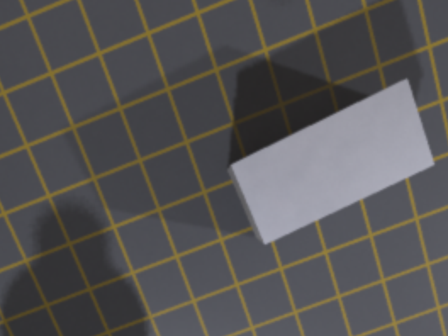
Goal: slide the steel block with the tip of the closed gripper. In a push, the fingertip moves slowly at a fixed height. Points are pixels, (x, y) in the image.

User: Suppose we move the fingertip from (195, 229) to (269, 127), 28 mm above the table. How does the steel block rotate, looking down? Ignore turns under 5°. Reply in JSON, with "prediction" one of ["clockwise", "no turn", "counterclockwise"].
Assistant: {"prediction": "clockwise"}
